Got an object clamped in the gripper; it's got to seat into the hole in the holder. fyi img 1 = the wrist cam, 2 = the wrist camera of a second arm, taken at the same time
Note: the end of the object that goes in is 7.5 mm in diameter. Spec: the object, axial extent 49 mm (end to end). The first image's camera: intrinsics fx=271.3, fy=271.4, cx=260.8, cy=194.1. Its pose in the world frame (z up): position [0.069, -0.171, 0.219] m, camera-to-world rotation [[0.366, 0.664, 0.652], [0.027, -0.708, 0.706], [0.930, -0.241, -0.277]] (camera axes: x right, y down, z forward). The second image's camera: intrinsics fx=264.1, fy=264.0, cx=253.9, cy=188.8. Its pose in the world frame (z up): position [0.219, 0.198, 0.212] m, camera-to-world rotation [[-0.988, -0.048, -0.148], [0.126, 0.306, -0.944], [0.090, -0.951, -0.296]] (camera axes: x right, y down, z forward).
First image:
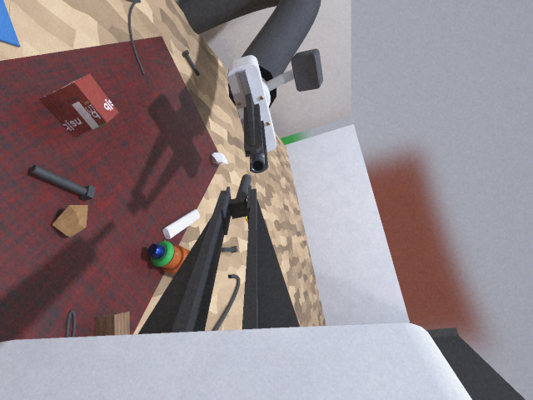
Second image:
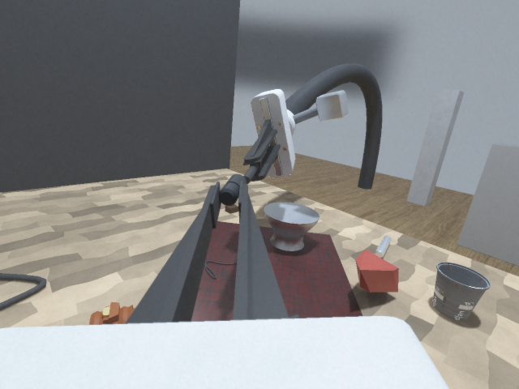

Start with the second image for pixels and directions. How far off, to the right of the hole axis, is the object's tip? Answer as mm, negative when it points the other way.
+0.3
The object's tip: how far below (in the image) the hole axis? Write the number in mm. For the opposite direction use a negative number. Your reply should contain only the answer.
+8.0
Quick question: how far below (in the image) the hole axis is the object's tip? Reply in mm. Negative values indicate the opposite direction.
+8.0
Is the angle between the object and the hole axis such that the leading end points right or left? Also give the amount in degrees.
Right, 1.2°
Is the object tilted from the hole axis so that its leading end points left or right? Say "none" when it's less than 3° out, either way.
none
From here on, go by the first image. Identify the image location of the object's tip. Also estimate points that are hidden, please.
[246, 178]
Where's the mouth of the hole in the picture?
[257, 166]
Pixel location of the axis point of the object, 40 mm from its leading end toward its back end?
[240, 203]
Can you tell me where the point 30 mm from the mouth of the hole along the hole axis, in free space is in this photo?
[256, 179]
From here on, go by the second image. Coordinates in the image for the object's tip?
[245, 180]
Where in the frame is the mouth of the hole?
[238, 181]
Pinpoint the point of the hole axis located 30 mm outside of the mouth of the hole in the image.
[247, 168]
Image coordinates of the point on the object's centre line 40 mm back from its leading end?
[254, 166]
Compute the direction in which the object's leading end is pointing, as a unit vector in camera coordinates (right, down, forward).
[-0.18, 0.36, -0.92]
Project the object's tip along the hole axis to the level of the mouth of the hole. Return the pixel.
[238, 191]
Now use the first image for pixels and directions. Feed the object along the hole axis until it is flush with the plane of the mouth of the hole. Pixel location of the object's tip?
[248, 168]
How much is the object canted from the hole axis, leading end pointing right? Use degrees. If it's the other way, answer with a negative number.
+2.4
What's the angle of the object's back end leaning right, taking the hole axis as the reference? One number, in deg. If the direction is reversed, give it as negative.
-2.4
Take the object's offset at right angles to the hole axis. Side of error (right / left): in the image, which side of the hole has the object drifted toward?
Left
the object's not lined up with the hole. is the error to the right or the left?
to the left
